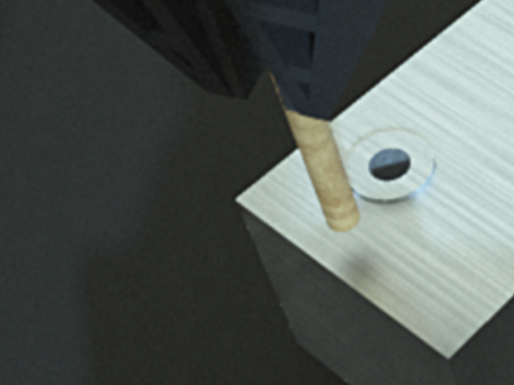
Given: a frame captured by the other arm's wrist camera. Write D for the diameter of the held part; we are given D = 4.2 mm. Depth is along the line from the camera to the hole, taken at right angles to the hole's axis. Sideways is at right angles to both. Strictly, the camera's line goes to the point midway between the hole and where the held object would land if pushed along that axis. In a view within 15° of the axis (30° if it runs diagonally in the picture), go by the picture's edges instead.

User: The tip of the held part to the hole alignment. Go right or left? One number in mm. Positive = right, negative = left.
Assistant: +7.7
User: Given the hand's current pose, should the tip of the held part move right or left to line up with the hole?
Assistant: right
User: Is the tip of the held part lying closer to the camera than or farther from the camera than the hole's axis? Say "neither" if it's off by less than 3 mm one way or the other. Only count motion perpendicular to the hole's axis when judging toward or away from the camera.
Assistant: closer
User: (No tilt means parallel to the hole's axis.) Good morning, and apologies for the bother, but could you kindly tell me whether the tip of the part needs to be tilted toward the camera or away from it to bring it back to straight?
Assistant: Toward
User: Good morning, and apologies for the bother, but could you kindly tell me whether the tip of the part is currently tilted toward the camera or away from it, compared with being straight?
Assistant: Away
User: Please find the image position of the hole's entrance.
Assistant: x=389, y=164
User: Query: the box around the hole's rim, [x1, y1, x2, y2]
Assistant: [368, 147, 411, 181]
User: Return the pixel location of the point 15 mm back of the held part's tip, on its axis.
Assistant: x=319, y=150
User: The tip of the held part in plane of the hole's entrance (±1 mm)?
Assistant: no
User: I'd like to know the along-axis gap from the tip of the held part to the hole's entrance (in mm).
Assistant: 4.3
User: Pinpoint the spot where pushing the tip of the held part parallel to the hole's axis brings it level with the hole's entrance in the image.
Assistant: x=349, y=238
